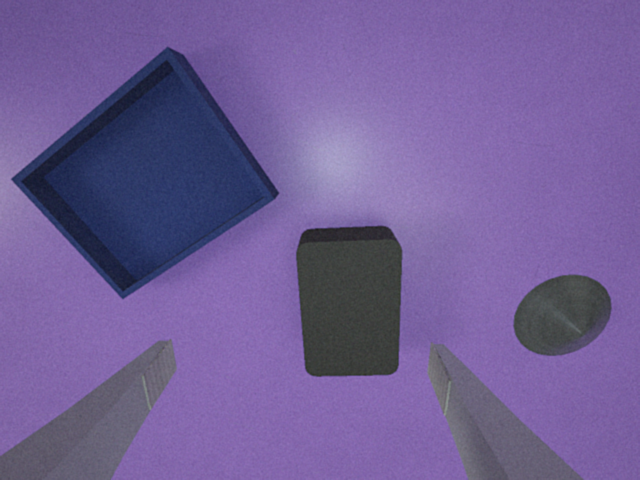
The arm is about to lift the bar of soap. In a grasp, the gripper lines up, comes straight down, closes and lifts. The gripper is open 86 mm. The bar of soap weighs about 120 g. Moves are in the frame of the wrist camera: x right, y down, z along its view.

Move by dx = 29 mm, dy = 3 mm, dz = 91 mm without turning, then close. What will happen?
It's held firmly, and lifts cleanly.

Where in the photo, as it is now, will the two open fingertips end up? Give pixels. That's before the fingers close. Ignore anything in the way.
[286, 308] and [426, 309]

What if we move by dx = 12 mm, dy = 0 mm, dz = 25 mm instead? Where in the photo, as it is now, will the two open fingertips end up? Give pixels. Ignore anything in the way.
[228, 333] and [436, 335]

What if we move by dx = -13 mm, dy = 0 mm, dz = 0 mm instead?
[136, 354] and [389, 357]
